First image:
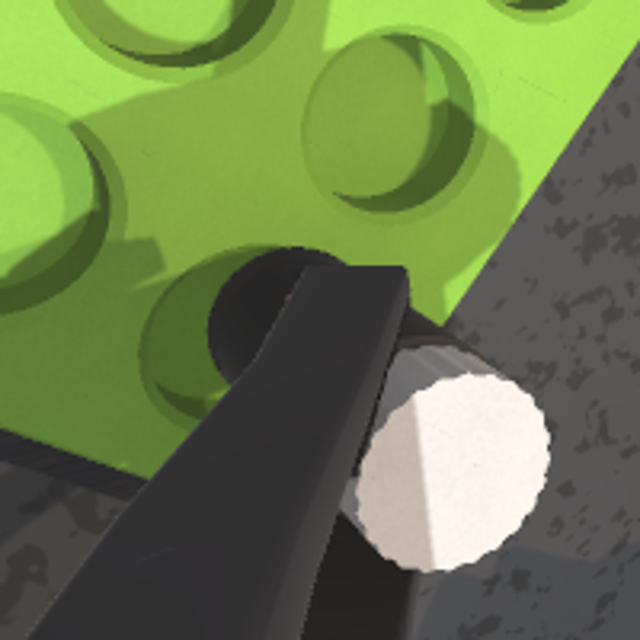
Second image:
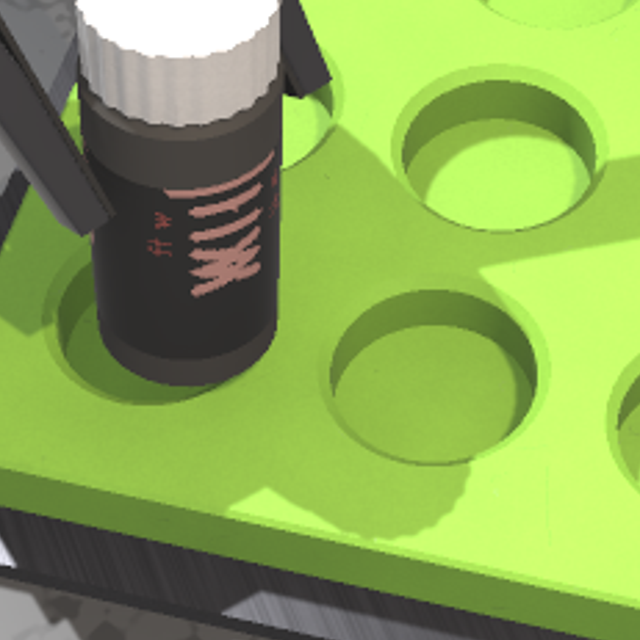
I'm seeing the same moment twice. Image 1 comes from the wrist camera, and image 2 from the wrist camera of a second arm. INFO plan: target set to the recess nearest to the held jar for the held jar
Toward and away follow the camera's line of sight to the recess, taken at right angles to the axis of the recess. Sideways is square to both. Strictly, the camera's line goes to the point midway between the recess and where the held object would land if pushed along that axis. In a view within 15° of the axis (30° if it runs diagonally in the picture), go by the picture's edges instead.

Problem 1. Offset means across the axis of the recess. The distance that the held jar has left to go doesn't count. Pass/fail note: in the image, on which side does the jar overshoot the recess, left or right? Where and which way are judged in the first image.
Right
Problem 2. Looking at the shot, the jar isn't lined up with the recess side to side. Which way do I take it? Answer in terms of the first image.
Left
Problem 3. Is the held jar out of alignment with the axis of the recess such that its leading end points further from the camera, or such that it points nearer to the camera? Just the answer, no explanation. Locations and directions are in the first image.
Further
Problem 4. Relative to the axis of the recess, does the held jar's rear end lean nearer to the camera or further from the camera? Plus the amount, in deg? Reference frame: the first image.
Nearer, 8°
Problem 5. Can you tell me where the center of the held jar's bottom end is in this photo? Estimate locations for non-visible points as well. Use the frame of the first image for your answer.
[288, 322]
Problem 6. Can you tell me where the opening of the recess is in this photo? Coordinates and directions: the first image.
[249, 343]
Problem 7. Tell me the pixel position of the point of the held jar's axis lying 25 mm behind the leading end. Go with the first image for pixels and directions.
[337, 366]
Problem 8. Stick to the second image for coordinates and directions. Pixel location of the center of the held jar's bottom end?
[188, 325]
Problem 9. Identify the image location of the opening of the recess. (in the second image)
[155, 309]
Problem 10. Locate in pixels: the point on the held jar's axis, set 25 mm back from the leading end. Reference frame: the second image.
[185, 217]
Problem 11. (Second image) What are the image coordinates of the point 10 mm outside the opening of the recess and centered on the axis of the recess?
[148, 273]
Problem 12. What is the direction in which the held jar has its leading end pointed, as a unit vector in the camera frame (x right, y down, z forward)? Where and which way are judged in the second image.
[-0.04, 0.60, 0.80]
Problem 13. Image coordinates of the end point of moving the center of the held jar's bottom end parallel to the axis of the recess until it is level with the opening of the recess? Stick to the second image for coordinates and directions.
[189, 331]
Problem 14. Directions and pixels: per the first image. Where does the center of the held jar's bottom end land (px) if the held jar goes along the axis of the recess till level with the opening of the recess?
[284, 318]
